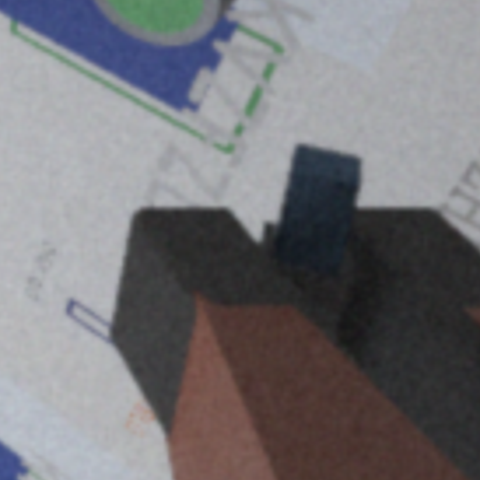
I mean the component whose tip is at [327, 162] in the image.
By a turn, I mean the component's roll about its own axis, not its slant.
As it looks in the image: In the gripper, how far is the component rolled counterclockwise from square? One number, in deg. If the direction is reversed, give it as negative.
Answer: -30

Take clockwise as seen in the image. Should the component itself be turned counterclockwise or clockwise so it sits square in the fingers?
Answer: counterclockwise
